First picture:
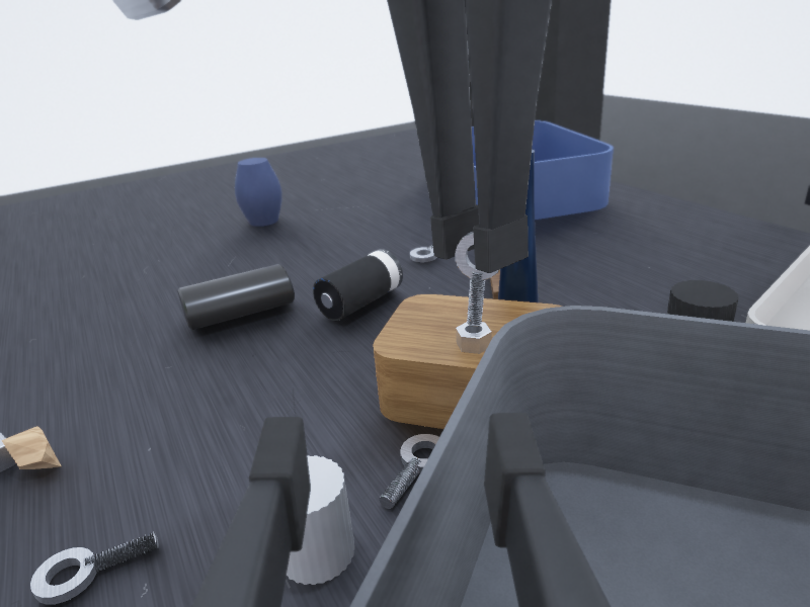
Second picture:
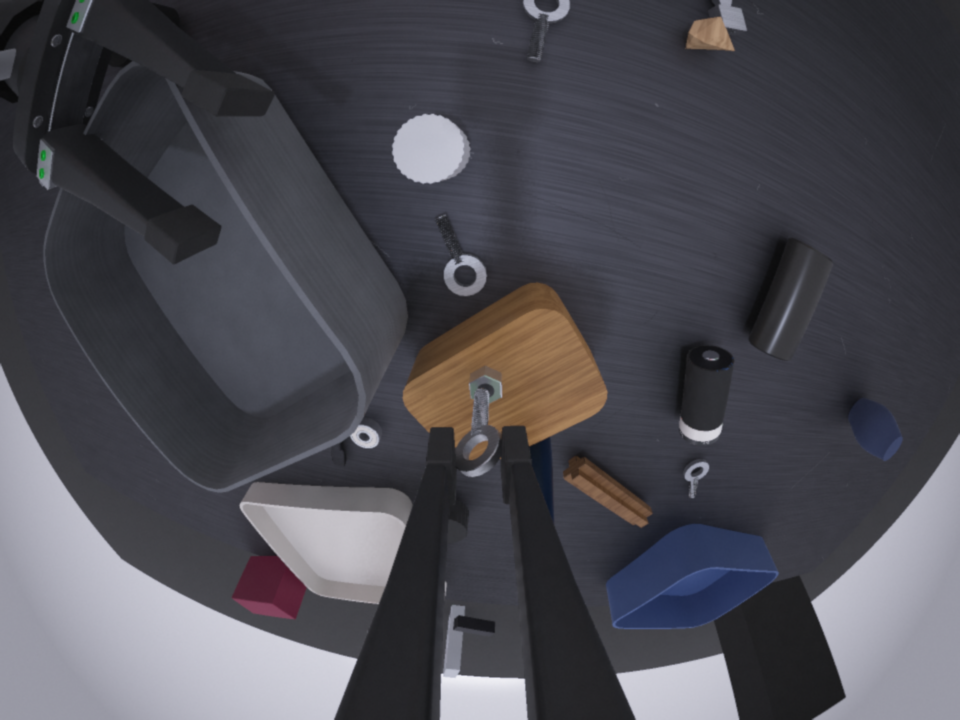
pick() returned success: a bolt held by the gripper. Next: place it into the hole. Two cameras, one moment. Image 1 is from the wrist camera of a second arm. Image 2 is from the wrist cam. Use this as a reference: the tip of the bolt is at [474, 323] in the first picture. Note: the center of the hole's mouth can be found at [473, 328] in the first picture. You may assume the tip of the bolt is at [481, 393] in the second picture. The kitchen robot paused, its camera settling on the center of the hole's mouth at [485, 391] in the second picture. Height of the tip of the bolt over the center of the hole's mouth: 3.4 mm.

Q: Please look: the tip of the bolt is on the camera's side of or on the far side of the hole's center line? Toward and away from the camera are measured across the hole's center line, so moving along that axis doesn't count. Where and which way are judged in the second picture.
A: Camera's side
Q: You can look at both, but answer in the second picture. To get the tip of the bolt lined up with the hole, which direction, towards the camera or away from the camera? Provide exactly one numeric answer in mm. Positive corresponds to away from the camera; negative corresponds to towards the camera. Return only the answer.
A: 1
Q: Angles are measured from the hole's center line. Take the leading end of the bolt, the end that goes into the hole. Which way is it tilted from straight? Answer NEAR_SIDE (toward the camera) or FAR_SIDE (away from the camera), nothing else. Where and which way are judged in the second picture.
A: NEAR_SIDE
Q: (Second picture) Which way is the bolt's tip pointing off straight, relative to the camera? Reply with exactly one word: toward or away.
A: toward
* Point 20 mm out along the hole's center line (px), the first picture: [472, 284]
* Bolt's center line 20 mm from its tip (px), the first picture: [477, 276]
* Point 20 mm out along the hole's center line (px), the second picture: [483, 422]
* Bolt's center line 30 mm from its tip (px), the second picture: [478, 453]
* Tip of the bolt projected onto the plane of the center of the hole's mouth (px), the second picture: [482, 388]
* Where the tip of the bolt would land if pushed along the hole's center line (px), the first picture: [474, 330]
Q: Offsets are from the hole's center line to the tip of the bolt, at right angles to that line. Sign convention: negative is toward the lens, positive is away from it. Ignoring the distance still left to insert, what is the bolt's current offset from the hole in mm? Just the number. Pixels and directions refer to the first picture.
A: -2
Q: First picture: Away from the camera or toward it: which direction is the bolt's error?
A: Toward the camera.
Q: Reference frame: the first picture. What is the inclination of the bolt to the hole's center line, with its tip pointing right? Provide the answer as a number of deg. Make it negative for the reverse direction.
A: -5
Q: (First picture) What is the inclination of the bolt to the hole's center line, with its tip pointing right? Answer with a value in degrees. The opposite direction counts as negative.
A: -5
